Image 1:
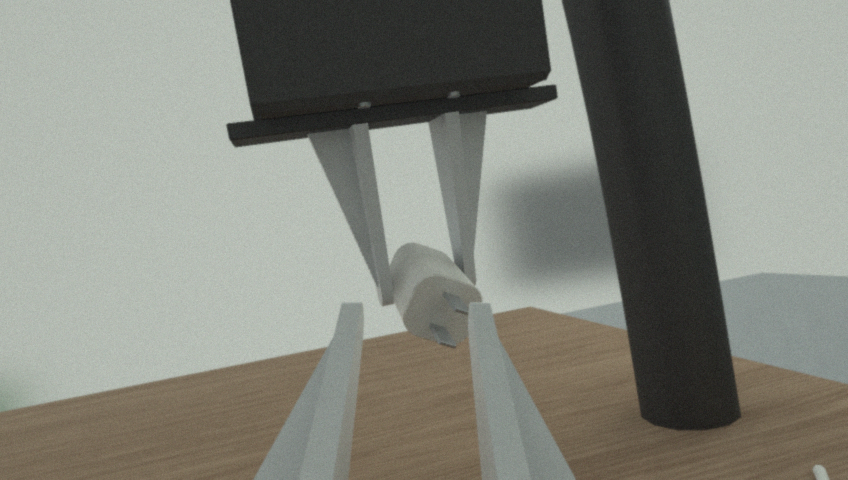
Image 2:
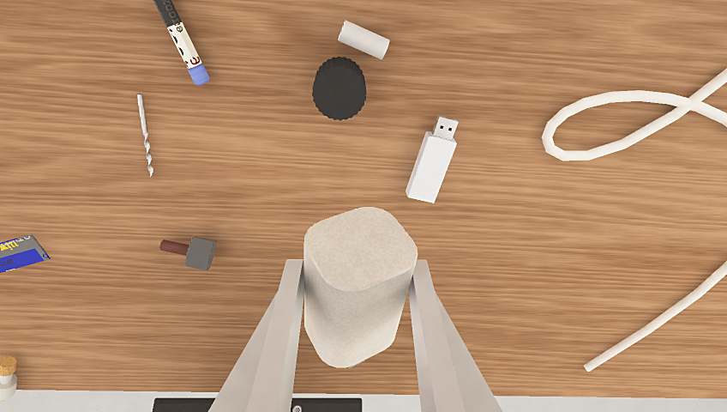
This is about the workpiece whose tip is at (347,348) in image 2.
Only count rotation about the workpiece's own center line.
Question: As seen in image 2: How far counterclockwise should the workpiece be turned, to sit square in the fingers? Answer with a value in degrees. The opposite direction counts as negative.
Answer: -29
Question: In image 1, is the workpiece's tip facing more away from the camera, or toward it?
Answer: Toward
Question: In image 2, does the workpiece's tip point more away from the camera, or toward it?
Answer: Away
